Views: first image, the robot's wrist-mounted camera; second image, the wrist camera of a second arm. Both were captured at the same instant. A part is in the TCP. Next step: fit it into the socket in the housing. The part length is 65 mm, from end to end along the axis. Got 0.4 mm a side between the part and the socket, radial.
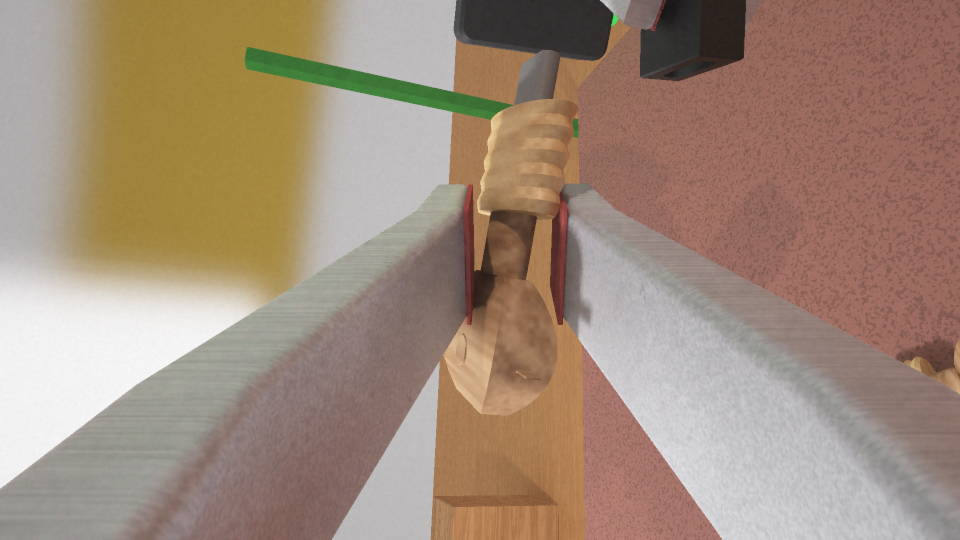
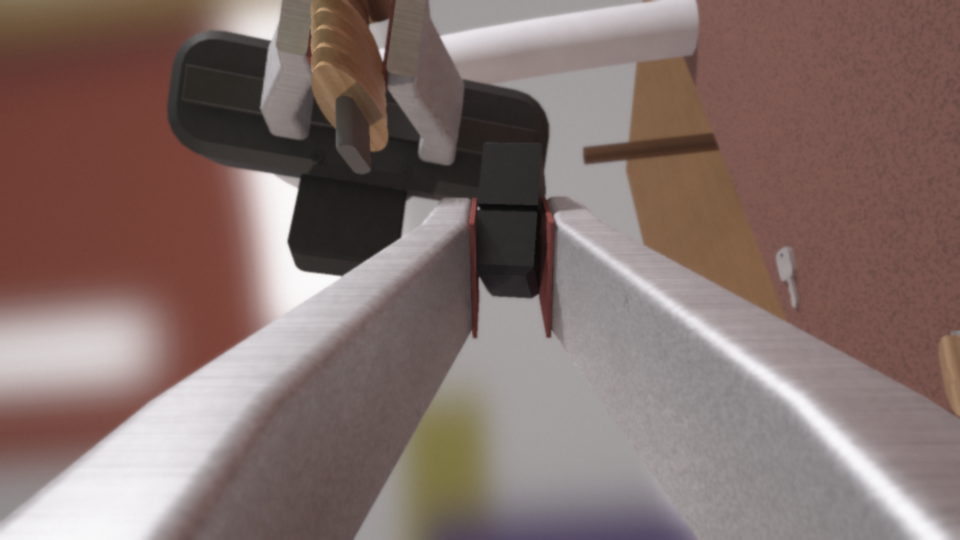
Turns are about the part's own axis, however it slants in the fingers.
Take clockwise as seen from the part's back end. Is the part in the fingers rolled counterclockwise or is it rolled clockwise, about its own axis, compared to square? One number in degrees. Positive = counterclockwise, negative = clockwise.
-20.2

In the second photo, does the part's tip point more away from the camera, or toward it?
Toward

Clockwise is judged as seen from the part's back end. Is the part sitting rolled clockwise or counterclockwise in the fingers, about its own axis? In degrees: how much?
Clockwise, 20.2 deg
